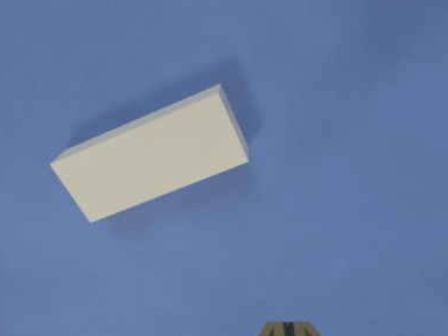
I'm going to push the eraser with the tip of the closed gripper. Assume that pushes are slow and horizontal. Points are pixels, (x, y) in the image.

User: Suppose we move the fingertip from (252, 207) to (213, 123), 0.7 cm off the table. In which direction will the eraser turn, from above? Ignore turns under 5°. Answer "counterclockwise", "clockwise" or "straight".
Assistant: counterclockwise
